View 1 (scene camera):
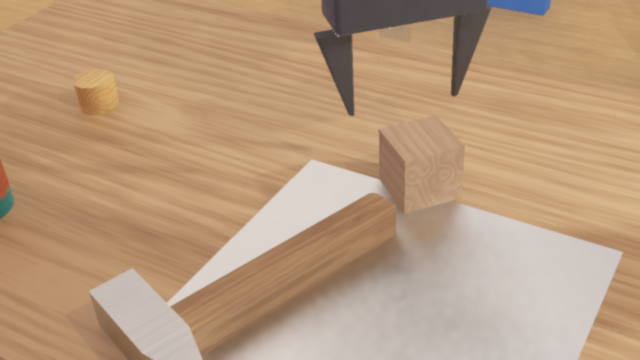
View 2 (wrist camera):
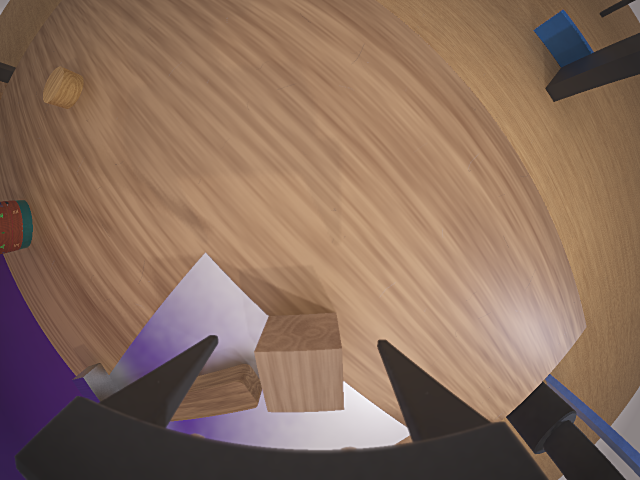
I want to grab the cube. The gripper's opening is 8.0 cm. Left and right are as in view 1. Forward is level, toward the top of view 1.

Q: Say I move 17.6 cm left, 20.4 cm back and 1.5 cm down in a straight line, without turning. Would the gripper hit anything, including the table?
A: No.
